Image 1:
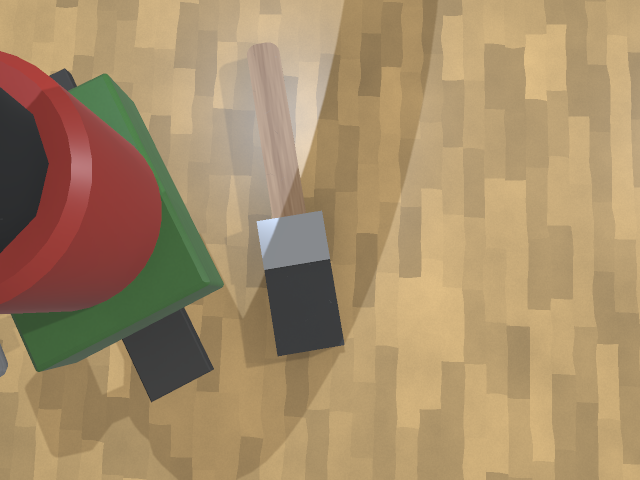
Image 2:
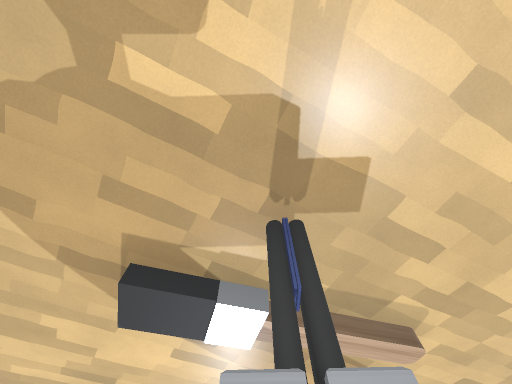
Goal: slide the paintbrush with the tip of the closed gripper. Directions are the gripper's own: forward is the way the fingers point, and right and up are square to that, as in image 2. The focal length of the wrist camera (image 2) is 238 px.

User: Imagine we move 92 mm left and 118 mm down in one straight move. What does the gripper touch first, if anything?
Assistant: The paintbrush

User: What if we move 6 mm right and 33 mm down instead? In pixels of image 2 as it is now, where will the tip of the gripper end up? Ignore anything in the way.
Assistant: [294, 282]
